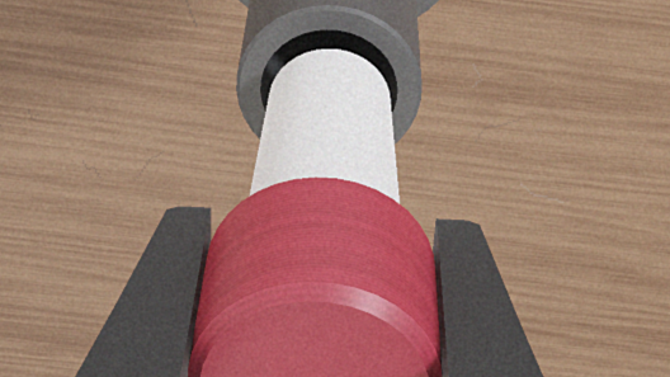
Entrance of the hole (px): [328, 91]
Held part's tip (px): [329, 102]
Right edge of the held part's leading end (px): [389, 106]
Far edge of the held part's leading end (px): [327, 154]
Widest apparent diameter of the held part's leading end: 121 px
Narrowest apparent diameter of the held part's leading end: 104 px
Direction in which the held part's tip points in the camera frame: [0.01, -0.51, 0.86]
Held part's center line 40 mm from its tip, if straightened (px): [316, 358]
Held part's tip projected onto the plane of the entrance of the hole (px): [330, 90]
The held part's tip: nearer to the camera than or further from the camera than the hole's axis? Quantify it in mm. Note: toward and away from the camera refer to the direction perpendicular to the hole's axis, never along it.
Nearer, 0.1 mm
